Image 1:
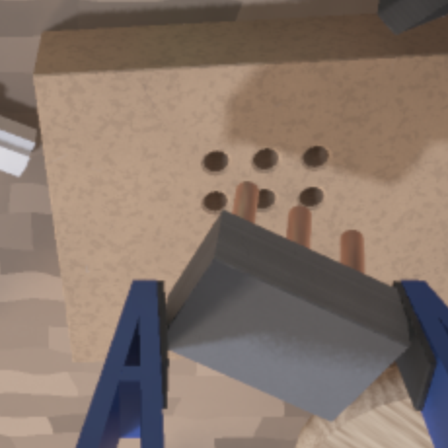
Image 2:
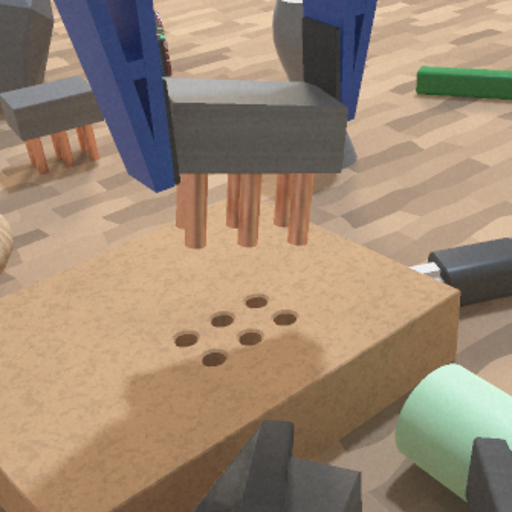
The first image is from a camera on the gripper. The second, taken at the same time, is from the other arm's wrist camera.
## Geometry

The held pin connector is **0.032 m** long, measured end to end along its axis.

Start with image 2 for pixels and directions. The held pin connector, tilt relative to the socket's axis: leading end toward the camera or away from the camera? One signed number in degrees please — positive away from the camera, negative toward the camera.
-7

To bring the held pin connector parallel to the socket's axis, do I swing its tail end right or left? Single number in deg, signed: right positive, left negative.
-10
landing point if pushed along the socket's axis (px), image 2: (254, 338)
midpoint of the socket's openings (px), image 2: (235, 327)
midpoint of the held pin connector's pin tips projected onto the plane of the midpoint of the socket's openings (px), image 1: (265, 156)
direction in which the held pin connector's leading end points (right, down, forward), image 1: [0.22, -0.60, 0.77]
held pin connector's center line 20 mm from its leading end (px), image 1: (280, 299)
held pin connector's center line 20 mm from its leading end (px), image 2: (245, 148)
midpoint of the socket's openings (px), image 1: (265, 180)

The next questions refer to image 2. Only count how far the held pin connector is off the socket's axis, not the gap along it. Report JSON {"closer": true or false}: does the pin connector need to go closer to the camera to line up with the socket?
{"closer": false}
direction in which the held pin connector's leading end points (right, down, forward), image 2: [-0.09, 0.86, 0.49]

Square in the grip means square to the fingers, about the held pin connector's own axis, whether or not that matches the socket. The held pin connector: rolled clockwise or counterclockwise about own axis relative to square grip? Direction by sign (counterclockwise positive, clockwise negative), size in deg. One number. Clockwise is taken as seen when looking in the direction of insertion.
-22
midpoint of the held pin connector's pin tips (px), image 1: (285, 234)

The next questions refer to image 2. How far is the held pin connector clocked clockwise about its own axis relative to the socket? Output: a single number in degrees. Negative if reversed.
25

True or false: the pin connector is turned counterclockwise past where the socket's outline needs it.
False
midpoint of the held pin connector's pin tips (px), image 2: (241, 234)
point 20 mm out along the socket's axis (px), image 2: (226, 261)
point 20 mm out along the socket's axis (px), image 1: (277, 231)

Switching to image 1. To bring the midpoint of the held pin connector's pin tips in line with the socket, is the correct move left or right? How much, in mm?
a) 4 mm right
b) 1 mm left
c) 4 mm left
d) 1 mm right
b

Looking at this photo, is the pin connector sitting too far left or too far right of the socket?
It's sitting too far right.
